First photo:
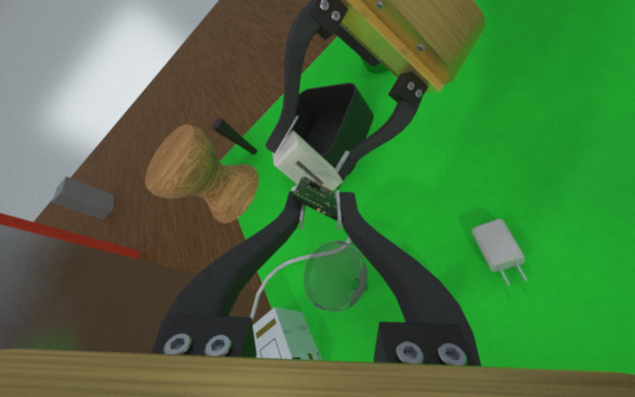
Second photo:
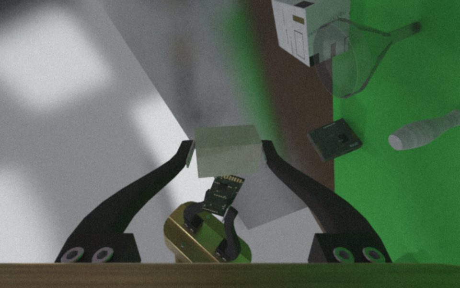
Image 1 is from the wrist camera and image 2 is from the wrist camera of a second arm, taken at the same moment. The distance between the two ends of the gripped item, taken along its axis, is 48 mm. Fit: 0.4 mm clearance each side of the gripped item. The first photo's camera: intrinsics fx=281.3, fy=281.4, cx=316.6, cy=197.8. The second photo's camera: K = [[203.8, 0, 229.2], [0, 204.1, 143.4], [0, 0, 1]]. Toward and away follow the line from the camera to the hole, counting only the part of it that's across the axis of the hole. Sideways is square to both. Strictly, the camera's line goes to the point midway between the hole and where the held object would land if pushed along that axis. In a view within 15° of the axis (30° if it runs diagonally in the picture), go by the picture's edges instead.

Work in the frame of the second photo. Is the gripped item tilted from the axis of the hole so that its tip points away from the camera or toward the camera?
Away
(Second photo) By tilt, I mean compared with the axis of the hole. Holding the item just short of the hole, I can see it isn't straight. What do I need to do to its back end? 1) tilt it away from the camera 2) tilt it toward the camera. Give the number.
1
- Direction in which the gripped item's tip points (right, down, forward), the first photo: [0.03, -0.24, 0.97]
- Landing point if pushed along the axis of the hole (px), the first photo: (315, 178)
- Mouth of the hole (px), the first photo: (310, 173)
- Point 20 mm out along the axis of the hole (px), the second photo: (225, 185)
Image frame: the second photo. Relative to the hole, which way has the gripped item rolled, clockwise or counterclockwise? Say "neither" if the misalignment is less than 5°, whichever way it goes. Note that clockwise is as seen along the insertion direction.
Counterclockwise
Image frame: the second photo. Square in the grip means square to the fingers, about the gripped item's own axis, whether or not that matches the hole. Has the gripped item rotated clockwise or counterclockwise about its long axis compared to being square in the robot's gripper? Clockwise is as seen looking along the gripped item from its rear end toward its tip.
Clockwise
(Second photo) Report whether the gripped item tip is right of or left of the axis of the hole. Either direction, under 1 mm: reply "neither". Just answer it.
Right
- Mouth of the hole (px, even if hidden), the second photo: (225, 166)
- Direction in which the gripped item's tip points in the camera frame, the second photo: [0.32, -0.76, -0.56]
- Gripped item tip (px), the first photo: (318, 184)
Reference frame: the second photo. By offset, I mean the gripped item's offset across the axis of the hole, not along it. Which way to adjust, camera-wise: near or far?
Near.
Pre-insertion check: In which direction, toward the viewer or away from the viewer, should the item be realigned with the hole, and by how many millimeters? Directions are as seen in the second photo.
Toward the viewer, 1 mm
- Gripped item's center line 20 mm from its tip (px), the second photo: (223, 192)
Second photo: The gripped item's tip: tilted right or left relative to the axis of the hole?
Right
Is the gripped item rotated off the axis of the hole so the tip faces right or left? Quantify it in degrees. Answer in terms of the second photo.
16.6° right
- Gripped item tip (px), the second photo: (231, 175)
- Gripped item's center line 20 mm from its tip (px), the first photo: (317, 192)
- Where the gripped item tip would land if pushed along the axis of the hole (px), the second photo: (232, 166)
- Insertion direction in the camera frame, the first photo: [-0.17, -0.43, 0.89]
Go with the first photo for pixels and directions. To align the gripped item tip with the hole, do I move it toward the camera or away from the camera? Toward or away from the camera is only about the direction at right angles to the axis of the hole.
Toward
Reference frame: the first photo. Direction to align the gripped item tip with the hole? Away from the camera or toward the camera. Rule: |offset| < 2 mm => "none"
Toward
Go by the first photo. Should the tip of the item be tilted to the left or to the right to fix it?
The tip should be tilted to the left.
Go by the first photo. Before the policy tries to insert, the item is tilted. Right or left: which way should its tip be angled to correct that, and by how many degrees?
Left, 6.3 degrees
